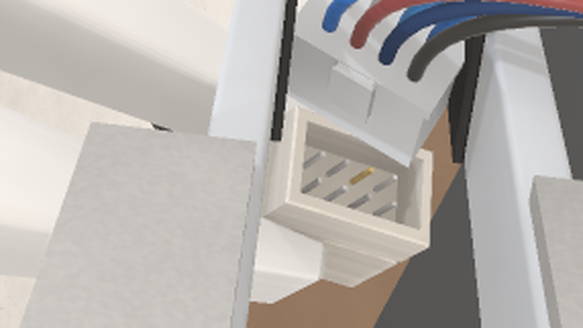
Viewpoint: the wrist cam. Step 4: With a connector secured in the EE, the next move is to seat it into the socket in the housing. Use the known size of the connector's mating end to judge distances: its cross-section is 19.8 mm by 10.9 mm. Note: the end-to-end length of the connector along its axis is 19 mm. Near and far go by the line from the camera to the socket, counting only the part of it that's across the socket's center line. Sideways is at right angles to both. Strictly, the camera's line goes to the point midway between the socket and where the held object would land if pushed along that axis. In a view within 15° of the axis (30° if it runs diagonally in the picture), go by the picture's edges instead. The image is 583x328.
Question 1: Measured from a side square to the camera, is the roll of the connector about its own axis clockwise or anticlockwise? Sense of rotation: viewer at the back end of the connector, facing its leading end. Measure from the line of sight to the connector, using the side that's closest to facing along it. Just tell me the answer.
clockwise

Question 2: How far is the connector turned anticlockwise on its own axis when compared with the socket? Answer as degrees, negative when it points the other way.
-26

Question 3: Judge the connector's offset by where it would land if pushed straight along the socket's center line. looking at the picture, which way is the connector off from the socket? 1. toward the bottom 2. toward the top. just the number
2

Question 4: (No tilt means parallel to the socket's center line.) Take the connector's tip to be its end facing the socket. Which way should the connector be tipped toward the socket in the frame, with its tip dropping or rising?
rising

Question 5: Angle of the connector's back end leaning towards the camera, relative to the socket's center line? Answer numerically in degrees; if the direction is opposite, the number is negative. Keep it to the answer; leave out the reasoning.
19

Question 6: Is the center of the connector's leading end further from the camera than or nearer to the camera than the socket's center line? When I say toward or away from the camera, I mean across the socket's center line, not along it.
nearer

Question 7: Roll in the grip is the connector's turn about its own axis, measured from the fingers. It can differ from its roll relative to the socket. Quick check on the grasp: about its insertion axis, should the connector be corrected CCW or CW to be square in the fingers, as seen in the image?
CCW

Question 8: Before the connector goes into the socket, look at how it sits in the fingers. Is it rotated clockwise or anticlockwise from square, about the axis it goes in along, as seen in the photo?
It's rotated clockwise from square.

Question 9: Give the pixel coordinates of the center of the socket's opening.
[363, 175]

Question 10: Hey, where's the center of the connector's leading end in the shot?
[365, 101]

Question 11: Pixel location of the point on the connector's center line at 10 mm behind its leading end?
[372, 68]

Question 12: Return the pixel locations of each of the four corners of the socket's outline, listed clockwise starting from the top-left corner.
[307, 120], [423, 159], [420, 230], [300, 192]

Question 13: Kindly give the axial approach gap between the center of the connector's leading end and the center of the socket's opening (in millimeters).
13.8

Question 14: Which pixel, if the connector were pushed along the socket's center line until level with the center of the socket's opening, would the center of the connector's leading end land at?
[317, 135]
